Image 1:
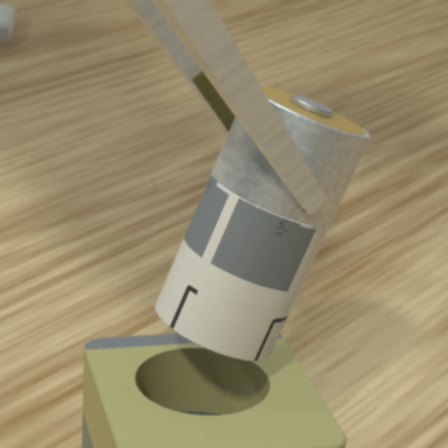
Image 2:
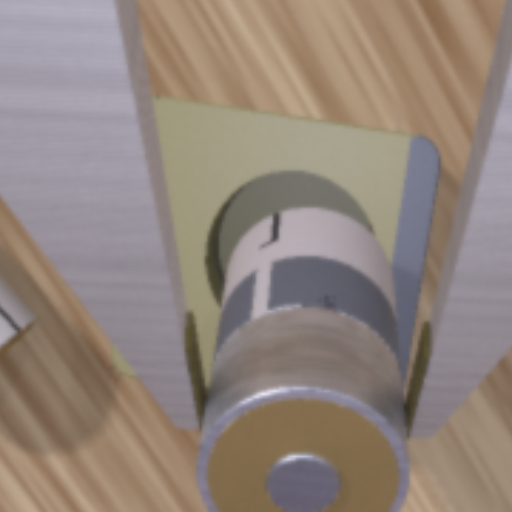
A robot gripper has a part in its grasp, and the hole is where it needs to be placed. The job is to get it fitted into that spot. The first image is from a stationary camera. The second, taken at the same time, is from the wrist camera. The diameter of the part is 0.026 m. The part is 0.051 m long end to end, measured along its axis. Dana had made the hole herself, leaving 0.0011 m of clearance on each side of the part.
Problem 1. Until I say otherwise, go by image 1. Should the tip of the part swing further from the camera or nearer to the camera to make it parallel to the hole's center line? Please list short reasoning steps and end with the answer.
If it were straight, the part would be seen about 63° from end-on
It's seen about 72° from end-on
Its tail end leans 72 - 63 = 9° further from the camera, so its tip points nearer to the camera
Answer: further

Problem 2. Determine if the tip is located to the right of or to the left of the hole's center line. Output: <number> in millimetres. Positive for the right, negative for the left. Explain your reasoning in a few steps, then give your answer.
Tip at [212, 330], hole at [202, 380]
Gap along the axis ≈ 9.7 mm
Pushed straight in, it lands at [209, 371]
Its miss has a component of 6.4 px to the right
Scale that way ≈ 4.77 px/mm
Offset = 6.4 / 4.77 = 1.3 mm
Answer: +1.3

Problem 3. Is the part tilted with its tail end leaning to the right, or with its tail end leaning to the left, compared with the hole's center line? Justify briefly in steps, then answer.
Tip at [212, 330]
50 mm back along its center line: [310, 109]
If it were straight, that would be at [228, 98]
The difference has a component of 83.7 px to the right
At about 5.17 px/mm, that's 83.7 / 5.17 = 16.2 mm
Its tail end leans asin(16.2 / 50) = 19° that way, so its tip points to the left
Answer: right

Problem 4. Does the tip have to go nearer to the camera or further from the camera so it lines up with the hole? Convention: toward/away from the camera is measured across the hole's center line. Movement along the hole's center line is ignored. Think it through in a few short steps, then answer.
Tip at [212, 330], hole at [202, 380]
Gap along the axis ≈ 9.7 mm
Pushed straight in, it lands at [209, 371]
Its miss has a component of 9.3 px further from the camera
Scale that way ≈ 2.35 px/mm
Offset = 9.3 / 2.35 = 4.0 mm
Answer: nearer

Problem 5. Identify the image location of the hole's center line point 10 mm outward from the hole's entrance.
[205, 337]

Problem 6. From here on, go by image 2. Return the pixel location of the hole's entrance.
[292, 261]

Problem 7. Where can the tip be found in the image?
[310, 286]

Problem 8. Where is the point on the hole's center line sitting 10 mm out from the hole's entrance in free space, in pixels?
[290, 267]

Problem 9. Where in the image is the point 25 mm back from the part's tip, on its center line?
[307, 371]

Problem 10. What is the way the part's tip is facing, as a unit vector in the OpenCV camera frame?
[0.00, -0.64, 0.76]

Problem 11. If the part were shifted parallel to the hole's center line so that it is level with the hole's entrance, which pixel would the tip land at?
[310, 279]

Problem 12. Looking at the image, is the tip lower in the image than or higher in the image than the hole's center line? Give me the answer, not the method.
lower

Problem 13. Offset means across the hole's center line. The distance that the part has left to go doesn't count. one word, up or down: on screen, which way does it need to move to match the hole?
up
